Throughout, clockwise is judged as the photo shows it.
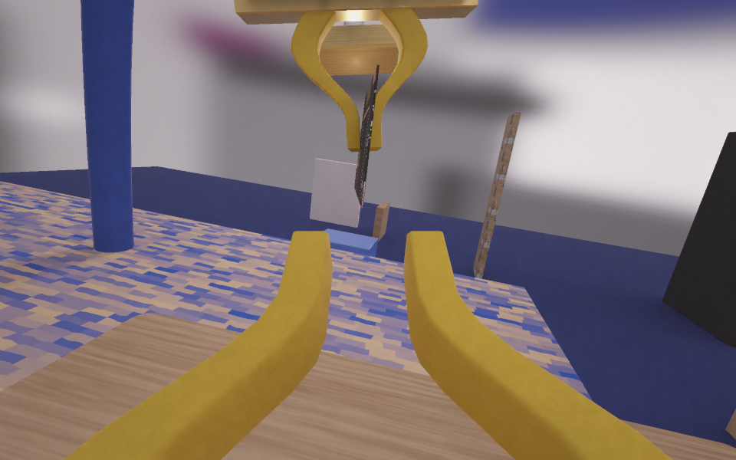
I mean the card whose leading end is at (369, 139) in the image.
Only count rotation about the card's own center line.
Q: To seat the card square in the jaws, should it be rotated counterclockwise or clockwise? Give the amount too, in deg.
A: counterclockwise, 9.5 degrees
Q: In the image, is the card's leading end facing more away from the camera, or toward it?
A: toward
